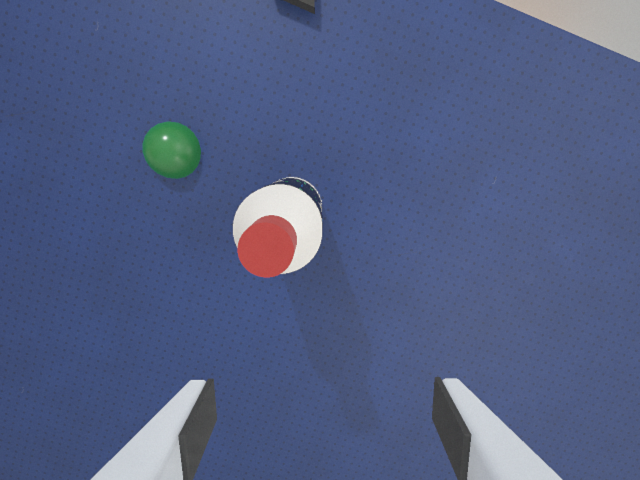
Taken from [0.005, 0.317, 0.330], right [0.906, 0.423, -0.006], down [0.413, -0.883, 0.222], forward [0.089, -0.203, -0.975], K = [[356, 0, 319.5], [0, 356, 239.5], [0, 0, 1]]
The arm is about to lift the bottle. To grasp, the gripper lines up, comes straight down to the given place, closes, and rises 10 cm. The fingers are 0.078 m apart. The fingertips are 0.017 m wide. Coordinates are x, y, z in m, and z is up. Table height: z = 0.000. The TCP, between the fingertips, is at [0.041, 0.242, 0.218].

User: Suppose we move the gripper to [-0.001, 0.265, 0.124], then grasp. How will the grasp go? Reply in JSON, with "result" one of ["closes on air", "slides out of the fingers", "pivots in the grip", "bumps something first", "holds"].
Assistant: {"result": "holds"}

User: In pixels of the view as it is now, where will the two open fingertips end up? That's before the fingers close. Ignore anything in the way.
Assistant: [209, 238] and [341, 237]

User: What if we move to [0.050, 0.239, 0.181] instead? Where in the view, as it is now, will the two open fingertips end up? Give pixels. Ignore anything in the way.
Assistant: [254, 359] and [422, 358]

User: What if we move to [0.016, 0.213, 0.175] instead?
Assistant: [171, 368] and [331, 367]

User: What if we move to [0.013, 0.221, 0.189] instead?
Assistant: [157, 368] and [333, 367]

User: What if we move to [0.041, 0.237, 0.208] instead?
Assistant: [218, 392] and [419, 391]

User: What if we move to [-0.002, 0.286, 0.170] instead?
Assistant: [192, 217] and [363, 216]

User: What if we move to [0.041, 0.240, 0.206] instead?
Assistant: [222, 383] and [421, 382]

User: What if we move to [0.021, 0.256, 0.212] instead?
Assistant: [181, 336] and [397, 335]

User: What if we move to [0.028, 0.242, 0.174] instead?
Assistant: [216, 328] and [380, 327]
